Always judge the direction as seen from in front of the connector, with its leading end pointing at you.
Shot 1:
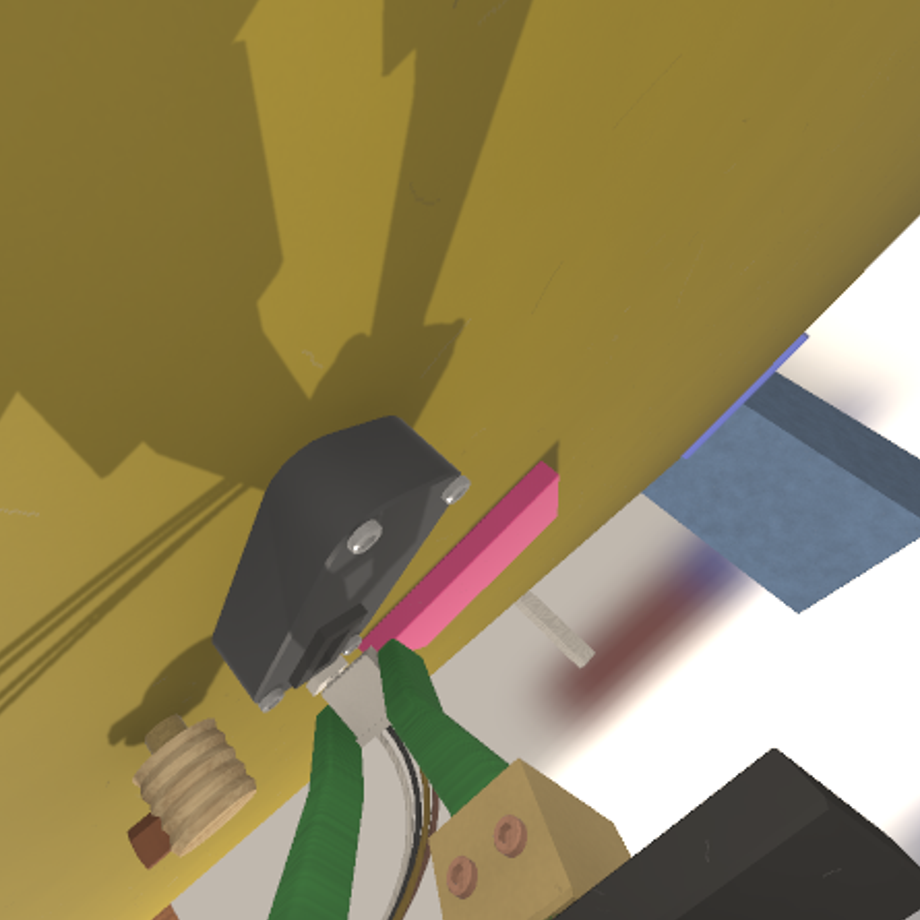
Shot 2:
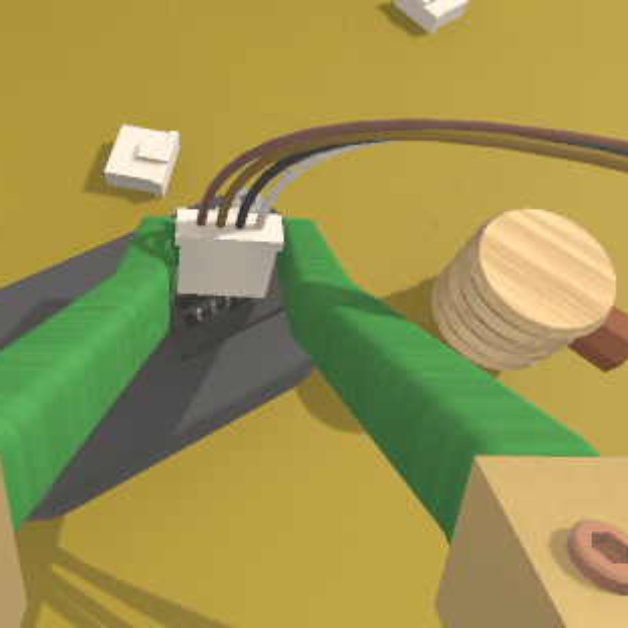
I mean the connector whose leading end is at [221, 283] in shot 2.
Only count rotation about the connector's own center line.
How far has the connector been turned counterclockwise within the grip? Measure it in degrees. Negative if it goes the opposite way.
-0.5
